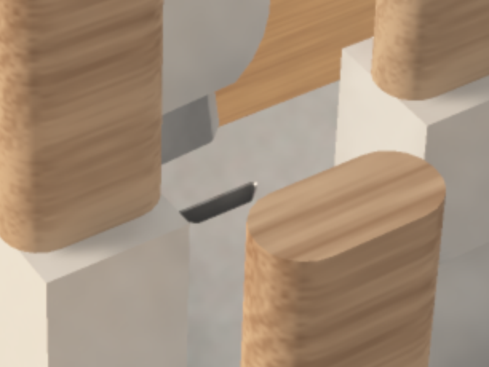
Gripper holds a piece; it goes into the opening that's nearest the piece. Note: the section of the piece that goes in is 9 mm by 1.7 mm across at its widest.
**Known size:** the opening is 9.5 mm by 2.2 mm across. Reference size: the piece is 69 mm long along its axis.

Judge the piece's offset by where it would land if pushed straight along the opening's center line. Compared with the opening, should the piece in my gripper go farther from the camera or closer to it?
It should go farther from the camera.
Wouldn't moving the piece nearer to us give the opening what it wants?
No
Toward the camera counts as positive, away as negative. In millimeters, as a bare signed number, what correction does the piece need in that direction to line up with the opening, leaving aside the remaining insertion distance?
-7.8
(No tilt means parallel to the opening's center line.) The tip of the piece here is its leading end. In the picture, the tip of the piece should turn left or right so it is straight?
left
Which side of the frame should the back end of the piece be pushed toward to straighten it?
Right
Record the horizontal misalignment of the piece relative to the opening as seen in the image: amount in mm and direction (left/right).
3.6 mm left
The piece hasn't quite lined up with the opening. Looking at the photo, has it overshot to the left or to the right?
It has overshot to the left.
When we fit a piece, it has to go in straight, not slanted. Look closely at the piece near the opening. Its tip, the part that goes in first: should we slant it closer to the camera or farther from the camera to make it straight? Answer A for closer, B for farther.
B
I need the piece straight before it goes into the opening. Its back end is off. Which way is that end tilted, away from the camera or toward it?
Away from the camera.
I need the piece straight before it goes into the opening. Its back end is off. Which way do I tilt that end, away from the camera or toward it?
Toward the camera.
